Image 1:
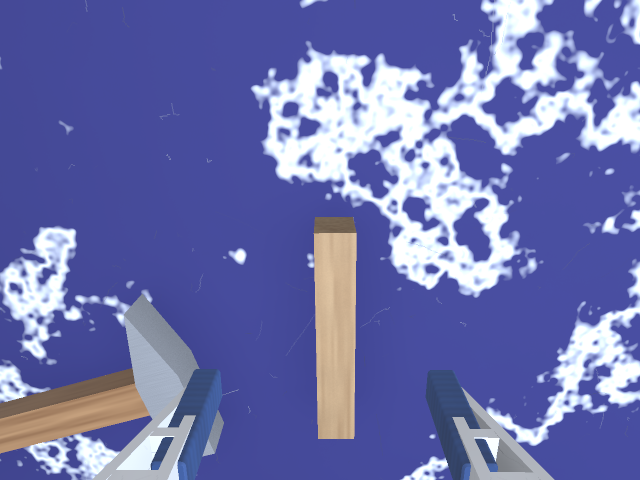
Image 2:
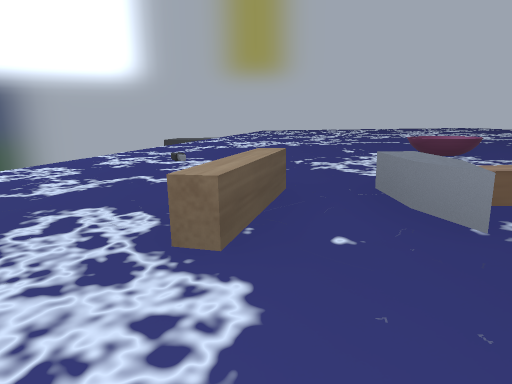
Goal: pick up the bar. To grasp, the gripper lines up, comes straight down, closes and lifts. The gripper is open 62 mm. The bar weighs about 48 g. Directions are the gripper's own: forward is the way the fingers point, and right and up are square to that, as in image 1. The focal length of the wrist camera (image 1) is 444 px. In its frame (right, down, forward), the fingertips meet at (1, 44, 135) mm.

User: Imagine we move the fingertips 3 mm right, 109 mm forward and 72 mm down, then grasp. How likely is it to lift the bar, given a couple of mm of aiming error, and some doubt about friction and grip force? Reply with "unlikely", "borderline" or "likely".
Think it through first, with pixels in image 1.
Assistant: Open fingertips: (276, 370) and (382, 371)
Their height above the table: 17 mm
Way in: clear.
The fingers overlap it by 13 mm from their tips.
Width at the pads: 20 mm
Once gripped, the pads press on it head-on.
Weight: about 48 g
Center of mass: (335, 330), 26 mm horizontally from the middle of where it's gripped
The pads can hold that.
Answer: likely
